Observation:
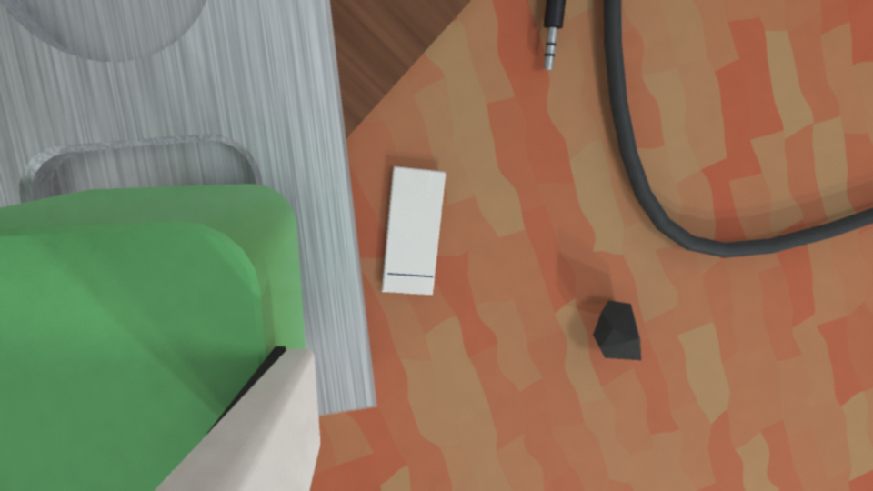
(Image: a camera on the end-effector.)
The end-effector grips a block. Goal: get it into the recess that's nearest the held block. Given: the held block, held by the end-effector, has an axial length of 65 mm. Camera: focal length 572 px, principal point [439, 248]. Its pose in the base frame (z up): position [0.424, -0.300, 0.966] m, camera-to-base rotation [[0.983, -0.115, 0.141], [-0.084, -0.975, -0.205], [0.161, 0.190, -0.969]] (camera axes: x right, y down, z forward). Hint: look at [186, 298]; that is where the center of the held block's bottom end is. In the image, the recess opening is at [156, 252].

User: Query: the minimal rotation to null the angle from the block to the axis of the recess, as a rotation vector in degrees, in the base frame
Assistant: [0, 0, 0]
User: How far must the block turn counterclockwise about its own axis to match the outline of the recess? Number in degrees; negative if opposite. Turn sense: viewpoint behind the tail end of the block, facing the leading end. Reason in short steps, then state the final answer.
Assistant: Across its leading end, its midline runs from [174, 189] to [197, 400]
Matched to the recess, that would run from [166, 190] to [205, 399]
So it's rolled about 4° clockwise
=> 4
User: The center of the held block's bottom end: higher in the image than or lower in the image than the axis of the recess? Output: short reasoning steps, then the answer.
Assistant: Leading end at [186, 298], recess at [156, 252]
Gap along the axis ≈ 21.7 mm
Pushed straight in, it lands at [207, 277]
Its miss has a component of 27.6 px down in the image
Scale that way ≈ 3.47 px/mm
Offset = 27.6 / 3.47 = 8.0 mm
=> Lower
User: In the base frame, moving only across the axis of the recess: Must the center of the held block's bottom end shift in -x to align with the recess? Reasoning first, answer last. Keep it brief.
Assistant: Move right ≈ -12.9 mm, along [1.00, -0.09, 0.00]
Move down in the image ≈ -7.9 mm, along [-0.09, -1.00, 0.00]
x: -12.9 × 1.0 + -7.9 × -0.09 = -12.2 mm
=> Yes
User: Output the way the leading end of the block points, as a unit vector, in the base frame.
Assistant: [0.00, 0.00, -1.00]
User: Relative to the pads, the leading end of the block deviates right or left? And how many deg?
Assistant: Left, 10°
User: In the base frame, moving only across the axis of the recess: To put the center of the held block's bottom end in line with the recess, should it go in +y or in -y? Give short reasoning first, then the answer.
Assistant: Move right ≈ -12.9 mm, along [1.00, -0.09, 0.00]
Move down in the image ≈ -7.9 mm, along [-0.09, -1.00, 0.00]
y: -12.9 × -0.09 + -7.9 × -1.0 = 9.1 mm
=> +y
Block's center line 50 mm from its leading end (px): [104, 382]
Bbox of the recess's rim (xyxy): [18, 137, 277, 364]
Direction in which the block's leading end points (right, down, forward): [-0.16, -0.19, 0.97]
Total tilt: 0°
